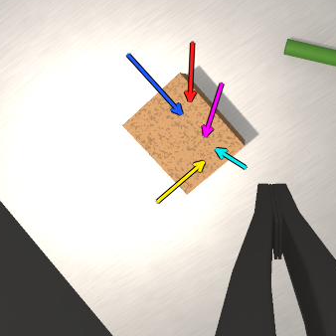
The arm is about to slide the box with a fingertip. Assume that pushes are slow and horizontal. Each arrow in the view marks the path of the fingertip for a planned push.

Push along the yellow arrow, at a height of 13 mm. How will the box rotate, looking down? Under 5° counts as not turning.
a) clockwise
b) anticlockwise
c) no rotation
b
